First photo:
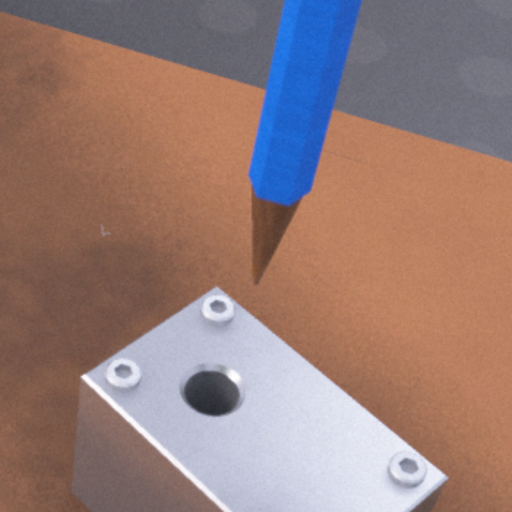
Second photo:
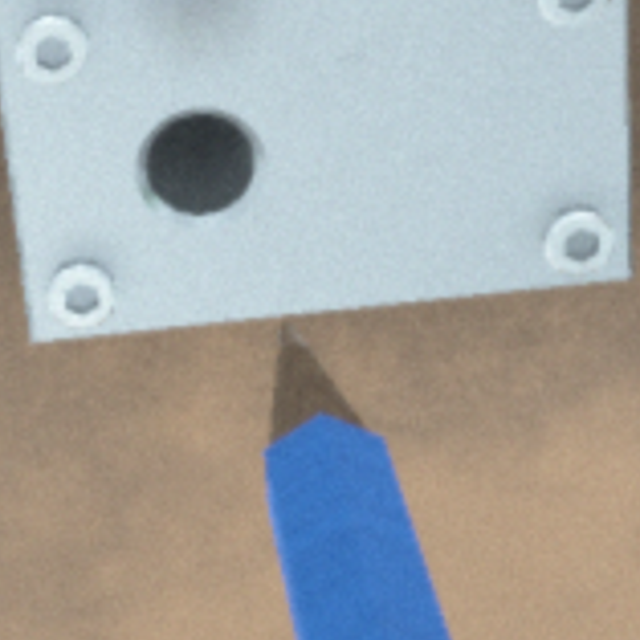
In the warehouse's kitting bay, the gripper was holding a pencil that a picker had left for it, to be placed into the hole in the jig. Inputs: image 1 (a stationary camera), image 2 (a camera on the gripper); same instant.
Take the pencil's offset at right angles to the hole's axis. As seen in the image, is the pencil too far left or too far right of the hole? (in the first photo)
Too far right
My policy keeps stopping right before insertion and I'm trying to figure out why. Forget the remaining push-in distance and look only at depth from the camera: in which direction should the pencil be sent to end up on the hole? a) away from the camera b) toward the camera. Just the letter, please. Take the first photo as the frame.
a
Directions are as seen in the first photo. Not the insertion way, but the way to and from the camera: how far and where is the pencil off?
2 mm too close to the camera
